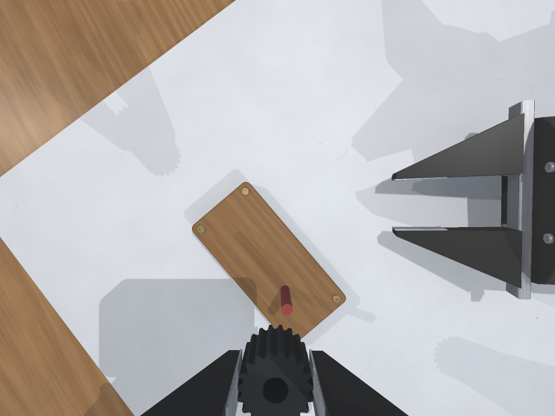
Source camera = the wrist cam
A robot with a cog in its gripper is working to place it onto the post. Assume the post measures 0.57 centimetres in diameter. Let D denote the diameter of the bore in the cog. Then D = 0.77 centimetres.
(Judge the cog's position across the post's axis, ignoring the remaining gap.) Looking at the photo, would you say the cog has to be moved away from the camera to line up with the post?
No

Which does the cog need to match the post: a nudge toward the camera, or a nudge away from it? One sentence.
It needs a nudge toward the camera.

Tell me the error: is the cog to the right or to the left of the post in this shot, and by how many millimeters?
To the left, 6 millimeters

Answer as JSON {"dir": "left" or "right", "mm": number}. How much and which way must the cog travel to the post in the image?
{"dir": "right", "mm": 6}

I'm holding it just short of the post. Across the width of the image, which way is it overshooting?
To the left.
